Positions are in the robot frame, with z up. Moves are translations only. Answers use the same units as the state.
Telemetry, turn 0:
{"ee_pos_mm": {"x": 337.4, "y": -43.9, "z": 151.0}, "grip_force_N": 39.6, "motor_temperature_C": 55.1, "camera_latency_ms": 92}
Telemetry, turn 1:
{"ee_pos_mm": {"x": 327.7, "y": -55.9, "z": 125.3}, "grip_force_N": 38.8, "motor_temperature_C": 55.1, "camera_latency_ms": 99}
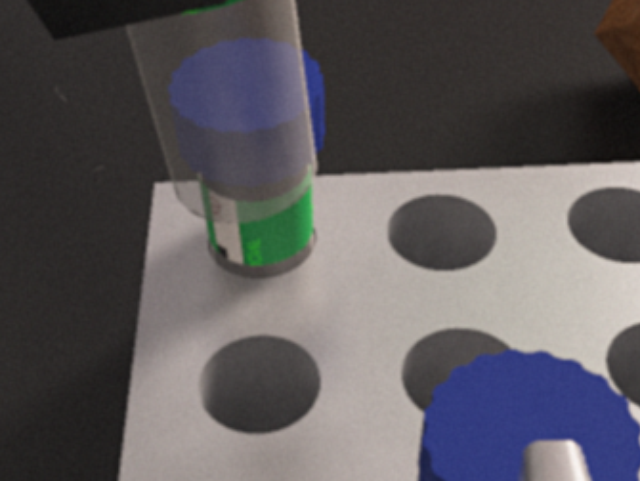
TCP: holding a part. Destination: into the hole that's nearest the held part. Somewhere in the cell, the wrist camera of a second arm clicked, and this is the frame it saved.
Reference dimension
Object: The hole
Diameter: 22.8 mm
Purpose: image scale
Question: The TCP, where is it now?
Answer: {"x": 327.7, "y": -55.9, "z": 125.3}

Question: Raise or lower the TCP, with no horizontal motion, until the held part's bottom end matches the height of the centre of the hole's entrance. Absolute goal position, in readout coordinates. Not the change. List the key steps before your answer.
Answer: Now at {"x": 327.7, "y": -55.9, "z": 125.3}
Move by {"x": 0.0, "y": 0.0, "z": -41.7}
x: 327.7 + 0.0 = 327.7
y: -55.9 + 0.0 = -55.9
z: 125.3 - 41.7 = 83.6
So: {"x": 327.7, "y": -55.9, "z": 83.6}
